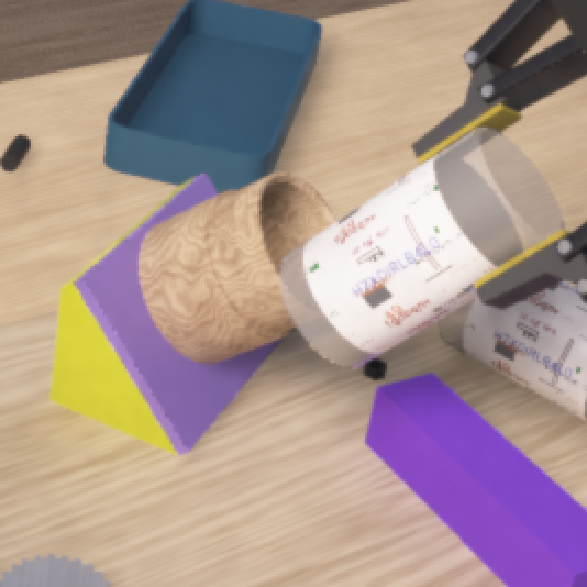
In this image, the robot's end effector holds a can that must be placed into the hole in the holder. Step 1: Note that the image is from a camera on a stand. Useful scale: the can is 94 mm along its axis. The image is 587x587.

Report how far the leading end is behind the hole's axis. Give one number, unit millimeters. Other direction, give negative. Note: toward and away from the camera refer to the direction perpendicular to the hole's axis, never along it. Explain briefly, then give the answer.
Leading end at [320, 312], hole at [305, 241]
Gap along the axis ≈ 10.5 mm
Pushed straight in, it lands at [298, 320]
Its miss has a component of 37.6 px toward the viewer
Scale that way ≈ 1.34 px/mm
Offset = 37.6 / 1.34 = 28.1 mm
=> -28.1
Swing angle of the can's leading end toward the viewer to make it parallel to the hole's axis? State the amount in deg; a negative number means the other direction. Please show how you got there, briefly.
Leading end at [320, 312]
50 mm back along its center line: [423, 246]
If it were straight, that would be at [430, 268]
The difference has a component of 4.3 px away from the viewer
At about 1.27 px/mm, that's 4.3 / 1.27 = 3.4 mm
Its tail end leans asin(3.4 / 50) = 4° that way, so its leading end points toward the viewer
=> -4
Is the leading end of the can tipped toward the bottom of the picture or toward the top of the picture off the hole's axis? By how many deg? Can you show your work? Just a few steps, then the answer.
Leading end at [320, 312]
50 mm back along its center line: [423, 246]
If it were straight, that would be at [430, 268]
The difference has a component of 22.7 px toward the top of the picture
At about 2.78 px/mm, that's 22.7 / 2.78 = 8.2 mm
Its tail end leans asin(8.2 / 50) = 9° that way, so its leading end points toward the bottom of the picture
=> Down, 9°
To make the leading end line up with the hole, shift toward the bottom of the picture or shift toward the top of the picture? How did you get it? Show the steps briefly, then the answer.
Leading end at [320, 312], hole at [305, 241]
Gap along the axis ≈ 10.5 mm
Pushed straight in, it lands at [298, 320]
Its miss has a component of 70.3 px toward the bottom of the picture
Scale that way ≈ 2.54 px/mm
Offset = 70.3 / 2.54 = 27.7 mm
=> Up
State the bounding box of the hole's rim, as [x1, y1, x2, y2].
[263, 180, 346, 304]
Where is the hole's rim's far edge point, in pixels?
[336, 229]
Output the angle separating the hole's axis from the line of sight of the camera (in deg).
59°
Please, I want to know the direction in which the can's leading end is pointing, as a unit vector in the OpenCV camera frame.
[-0.67, 0.53, 0.53]
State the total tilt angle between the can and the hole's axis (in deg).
10°
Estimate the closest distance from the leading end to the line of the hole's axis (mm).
39.4 mm
